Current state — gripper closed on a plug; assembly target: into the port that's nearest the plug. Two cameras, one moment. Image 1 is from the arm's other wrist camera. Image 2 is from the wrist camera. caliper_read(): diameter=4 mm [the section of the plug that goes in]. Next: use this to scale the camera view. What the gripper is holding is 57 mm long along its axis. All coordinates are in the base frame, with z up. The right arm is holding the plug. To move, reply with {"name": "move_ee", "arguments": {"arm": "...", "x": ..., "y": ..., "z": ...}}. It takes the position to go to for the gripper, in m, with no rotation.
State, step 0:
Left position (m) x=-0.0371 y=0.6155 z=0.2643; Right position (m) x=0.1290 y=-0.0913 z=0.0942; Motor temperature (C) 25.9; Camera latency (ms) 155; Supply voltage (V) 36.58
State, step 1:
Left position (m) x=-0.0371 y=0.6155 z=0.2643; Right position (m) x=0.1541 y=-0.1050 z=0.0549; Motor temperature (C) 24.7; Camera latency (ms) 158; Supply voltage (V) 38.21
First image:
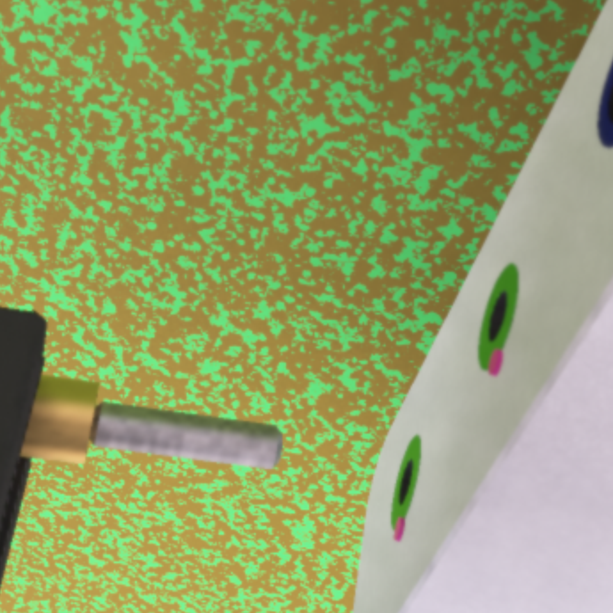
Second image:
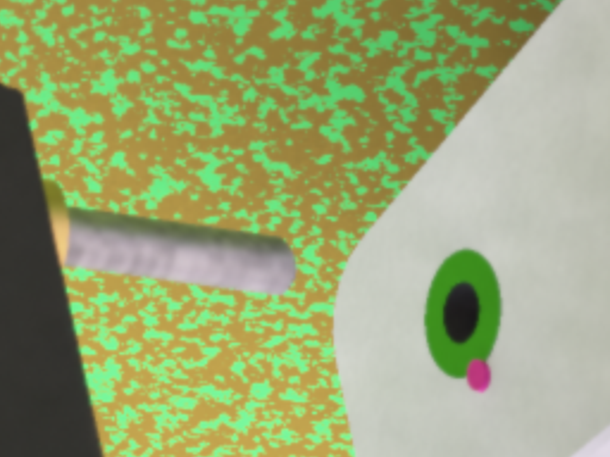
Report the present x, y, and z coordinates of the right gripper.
x=0.1541 y=-0.1050 z=0.0549

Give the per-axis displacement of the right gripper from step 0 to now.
x=0.0251 y=-0.0137 z=-0.0393
